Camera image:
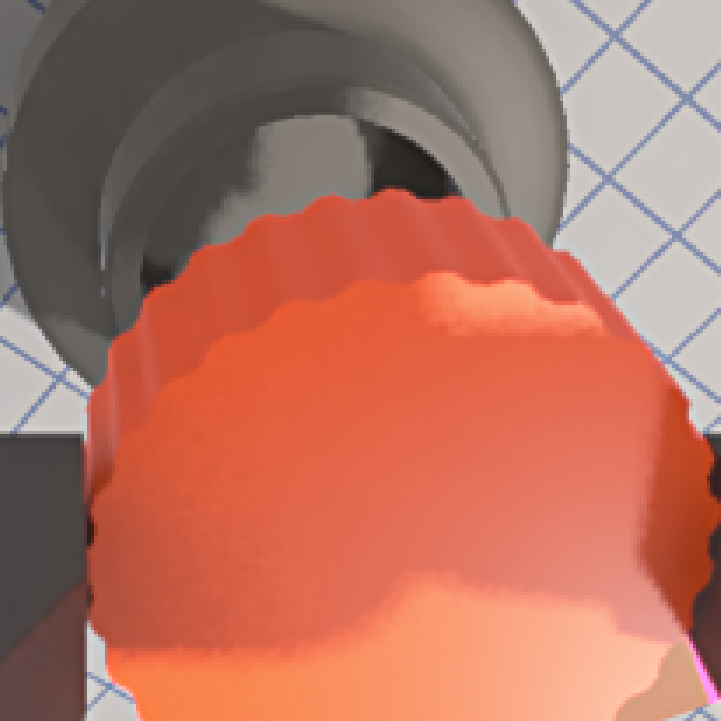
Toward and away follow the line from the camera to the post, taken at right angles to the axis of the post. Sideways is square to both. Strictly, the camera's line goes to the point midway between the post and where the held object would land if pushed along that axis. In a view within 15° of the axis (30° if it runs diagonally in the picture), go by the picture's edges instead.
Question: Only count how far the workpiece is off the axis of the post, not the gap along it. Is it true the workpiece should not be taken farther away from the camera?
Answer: Yes

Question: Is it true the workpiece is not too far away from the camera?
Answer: No

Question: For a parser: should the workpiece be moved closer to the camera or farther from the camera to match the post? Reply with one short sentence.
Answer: It should be moved closer to the camera.

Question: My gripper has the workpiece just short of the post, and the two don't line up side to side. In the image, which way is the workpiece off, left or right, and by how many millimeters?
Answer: Left, 0.6 mm

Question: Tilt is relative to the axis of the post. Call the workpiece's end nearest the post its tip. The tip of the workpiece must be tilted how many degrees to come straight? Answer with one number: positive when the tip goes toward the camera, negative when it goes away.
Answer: +2.4°
